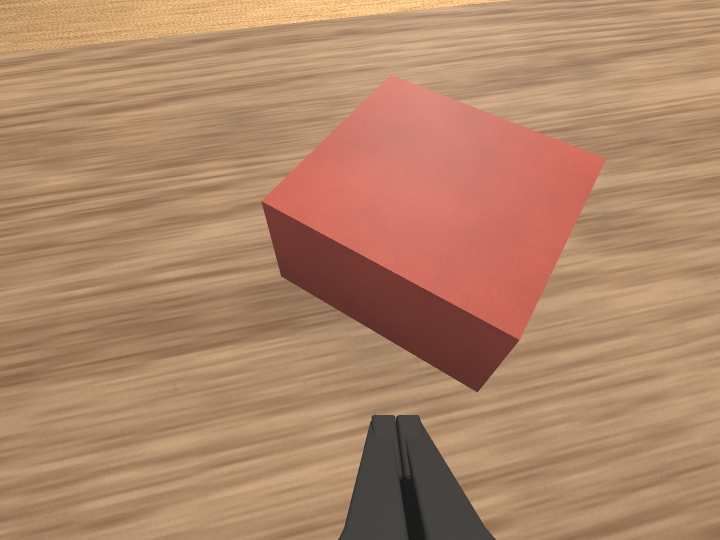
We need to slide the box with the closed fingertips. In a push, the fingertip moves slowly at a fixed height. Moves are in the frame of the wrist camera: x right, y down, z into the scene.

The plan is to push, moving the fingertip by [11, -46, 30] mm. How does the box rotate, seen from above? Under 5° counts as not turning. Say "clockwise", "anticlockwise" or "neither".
neither
